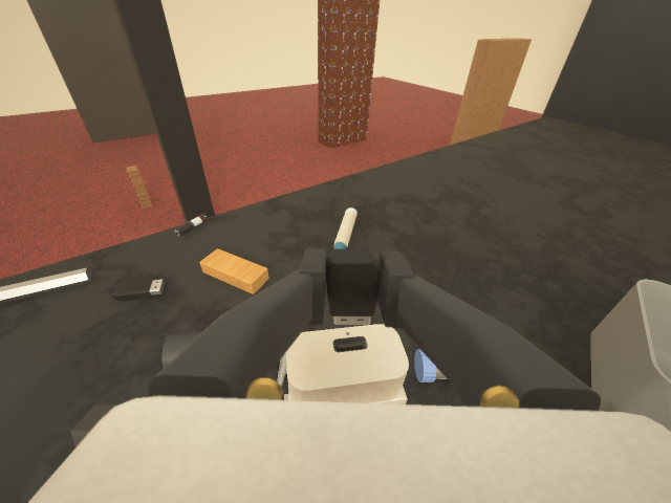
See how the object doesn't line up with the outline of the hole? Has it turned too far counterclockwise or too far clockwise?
clockwise
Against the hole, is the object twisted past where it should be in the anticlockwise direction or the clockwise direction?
clockwise
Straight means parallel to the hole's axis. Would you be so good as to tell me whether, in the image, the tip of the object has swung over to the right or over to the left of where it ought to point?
It has swung 3° over to the right.
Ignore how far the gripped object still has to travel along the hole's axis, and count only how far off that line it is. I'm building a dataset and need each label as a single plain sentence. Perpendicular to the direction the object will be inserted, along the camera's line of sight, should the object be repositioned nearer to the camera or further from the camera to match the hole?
It should be repositioned further from the camera.
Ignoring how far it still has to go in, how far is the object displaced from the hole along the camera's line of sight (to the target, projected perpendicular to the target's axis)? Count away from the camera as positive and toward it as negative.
-5 mm
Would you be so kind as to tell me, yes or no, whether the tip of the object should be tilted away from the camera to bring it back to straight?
No
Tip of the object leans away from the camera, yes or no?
Yes
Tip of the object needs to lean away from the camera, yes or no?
No
